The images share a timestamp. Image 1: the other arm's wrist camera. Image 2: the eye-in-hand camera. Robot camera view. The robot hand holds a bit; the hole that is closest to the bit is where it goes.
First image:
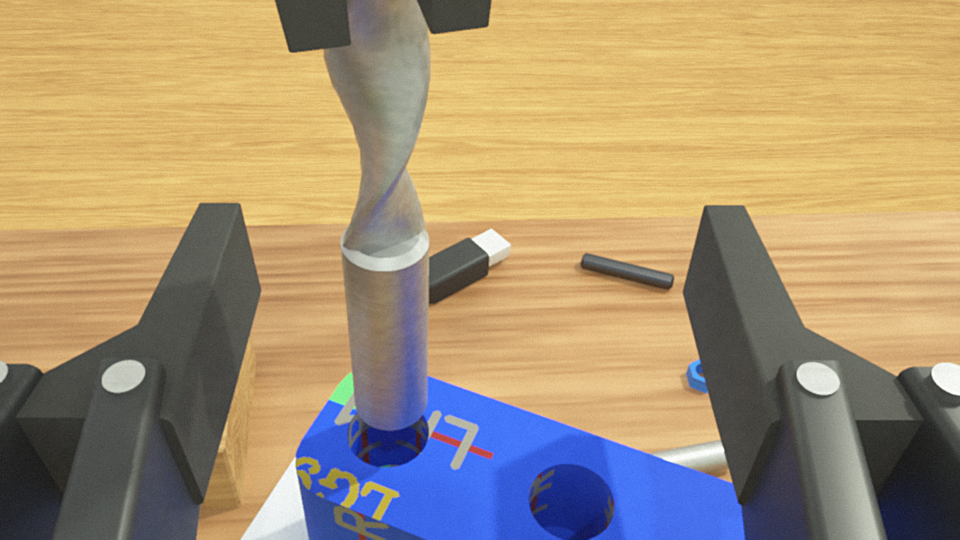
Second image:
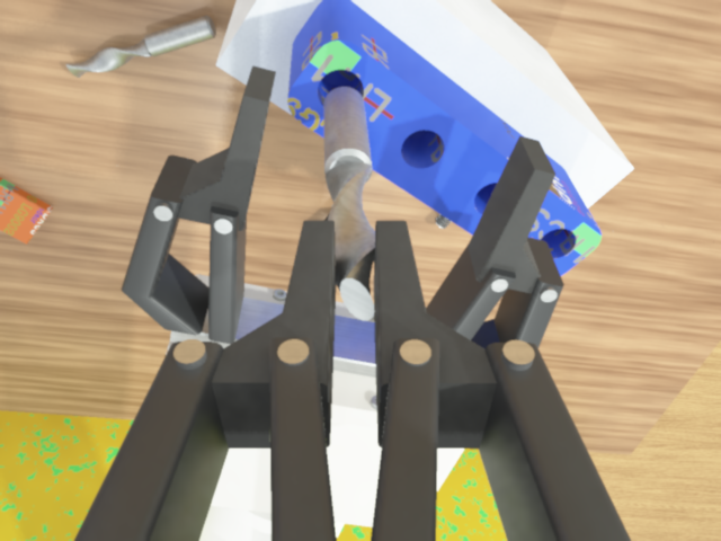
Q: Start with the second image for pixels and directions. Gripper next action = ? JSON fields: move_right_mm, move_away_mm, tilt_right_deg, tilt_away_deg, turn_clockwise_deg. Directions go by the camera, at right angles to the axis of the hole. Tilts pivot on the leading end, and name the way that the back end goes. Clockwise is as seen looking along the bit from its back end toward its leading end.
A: {"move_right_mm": -0.7, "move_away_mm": -0.3, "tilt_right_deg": 0, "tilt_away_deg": 0, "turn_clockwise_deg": 0}
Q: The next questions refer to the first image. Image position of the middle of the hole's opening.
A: [388, 432]
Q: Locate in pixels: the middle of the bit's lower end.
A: [391, 404]
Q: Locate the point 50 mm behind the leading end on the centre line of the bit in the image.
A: [381, 150]
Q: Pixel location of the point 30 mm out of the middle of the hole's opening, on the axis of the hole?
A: [382, 309]
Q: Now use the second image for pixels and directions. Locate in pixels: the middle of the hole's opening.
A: [340, 92]
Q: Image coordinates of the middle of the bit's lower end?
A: [343, 104]
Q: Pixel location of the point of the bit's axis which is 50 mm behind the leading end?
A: [350, 203]
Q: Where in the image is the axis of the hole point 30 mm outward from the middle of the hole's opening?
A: [343, 141]
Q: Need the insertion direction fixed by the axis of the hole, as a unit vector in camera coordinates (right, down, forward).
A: [-0.05, -0.64, 0.77]
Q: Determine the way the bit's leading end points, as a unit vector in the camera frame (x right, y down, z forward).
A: [-0.05, -0.64, 0.76]
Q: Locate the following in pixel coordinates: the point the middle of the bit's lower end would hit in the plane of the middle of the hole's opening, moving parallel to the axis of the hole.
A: [343, 92]
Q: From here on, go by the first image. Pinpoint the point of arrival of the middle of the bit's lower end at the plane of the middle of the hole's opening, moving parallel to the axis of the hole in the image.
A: [392, 432]
